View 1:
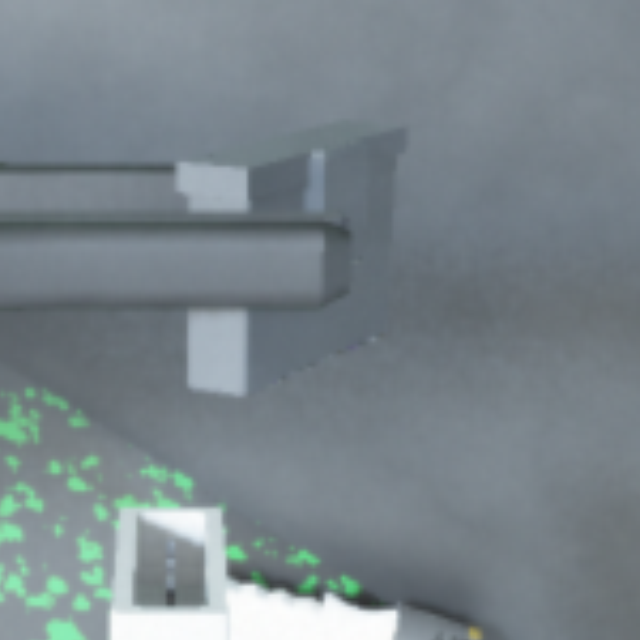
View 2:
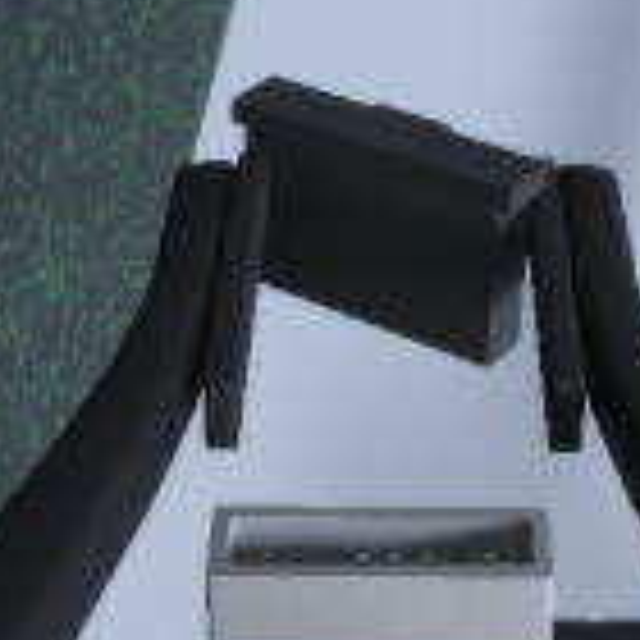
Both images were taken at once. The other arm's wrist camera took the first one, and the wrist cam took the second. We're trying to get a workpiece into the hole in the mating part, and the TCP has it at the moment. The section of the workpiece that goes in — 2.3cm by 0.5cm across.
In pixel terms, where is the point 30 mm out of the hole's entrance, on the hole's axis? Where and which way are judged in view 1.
(170,159)
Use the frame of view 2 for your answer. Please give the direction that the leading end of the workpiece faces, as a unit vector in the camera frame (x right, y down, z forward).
[-0.05, 0.88, 0.47]
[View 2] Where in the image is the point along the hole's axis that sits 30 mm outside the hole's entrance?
(382,203)
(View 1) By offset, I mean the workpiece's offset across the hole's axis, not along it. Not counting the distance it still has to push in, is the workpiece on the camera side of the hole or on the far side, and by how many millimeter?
On the far side, 1 mm.
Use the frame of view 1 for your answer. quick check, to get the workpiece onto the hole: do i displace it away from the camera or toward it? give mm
toward the camera, 1 mm
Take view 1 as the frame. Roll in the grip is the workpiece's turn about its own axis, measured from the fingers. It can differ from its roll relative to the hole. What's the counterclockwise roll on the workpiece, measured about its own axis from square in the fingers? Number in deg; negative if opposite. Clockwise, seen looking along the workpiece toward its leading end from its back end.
-32
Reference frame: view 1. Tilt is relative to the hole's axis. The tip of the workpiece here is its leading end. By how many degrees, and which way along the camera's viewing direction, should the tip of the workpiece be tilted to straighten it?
2° toward the camera
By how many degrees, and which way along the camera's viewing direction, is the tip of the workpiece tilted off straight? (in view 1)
2° away from the camera
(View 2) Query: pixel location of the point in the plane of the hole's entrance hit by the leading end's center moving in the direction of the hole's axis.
(377,470)
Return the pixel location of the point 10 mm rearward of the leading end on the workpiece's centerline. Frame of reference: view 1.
(296,224)
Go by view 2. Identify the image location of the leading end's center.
(377,309)
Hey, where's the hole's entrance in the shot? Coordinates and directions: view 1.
(170,556)
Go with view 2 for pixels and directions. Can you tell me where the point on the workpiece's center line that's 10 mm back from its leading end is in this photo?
(383,197)
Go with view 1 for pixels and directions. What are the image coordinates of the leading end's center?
(292,359)
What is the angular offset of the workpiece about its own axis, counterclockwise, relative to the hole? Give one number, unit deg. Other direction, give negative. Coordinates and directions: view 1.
-32
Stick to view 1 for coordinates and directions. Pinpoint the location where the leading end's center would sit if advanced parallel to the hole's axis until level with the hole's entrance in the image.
(287,555)
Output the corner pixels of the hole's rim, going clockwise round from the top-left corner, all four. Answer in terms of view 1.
(136,512), (204,512), (210,607), (131,607)
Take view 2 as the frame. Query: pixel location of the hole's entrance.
(380,540)
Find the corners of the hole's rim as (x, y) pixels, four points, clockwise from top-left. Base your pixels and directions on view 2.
(230,516), (530,519), (534,565), (224,563)
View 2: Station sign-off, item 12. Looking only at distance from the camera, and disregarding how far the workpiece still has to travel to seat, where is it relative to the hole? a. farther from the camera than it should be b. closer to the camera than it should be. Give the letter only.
a
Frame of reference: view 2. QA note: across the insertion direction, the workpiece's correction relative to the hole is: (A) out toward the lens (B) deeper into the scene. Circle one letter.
A
